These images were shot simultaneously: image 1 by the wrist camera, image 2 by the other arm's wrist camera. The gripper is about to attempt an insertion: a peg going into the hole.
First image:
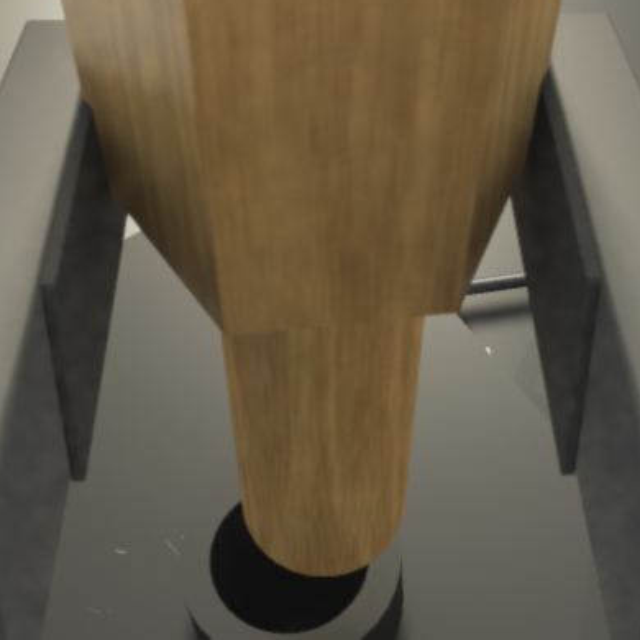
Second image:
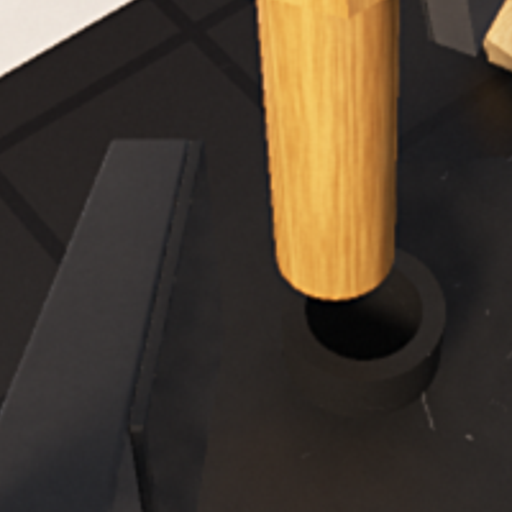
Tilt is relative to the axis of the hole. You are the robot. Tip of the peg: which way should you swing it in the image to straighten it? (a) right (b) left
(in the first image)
a
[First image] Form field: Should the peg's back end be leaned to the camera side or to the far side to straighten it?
The back end should be leaned 4.0° to the far side.
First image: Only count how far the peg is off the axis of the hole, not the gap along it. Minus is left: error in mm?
4.8 mm
